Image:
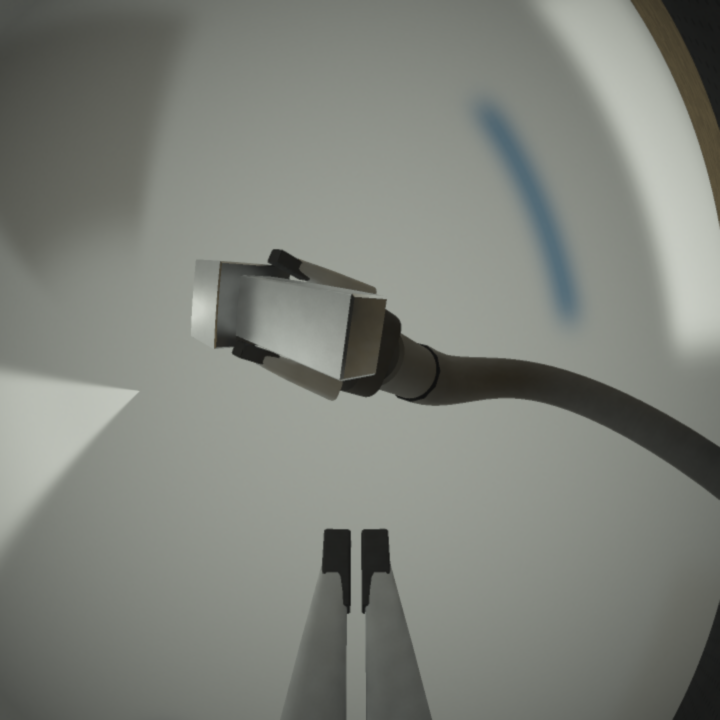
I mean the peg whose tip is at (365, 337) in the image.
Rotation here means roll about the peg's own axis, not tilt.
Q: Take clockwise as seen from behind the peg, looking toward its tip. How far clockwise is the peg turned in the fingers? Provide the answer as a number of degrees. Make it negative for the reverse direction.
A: 19
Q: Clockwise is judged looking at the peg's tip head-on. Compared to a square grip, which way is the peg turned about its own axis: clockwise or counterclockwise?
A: Counterclockwise
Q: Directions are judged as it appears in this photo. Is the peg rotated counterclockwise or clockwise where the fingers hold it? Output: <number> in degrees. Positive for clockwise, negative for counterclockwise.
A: -19
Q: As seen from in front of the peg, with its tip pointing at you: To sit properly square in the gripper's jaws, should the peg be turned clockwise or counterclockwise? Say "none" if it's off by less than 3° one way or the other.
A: Clockwise
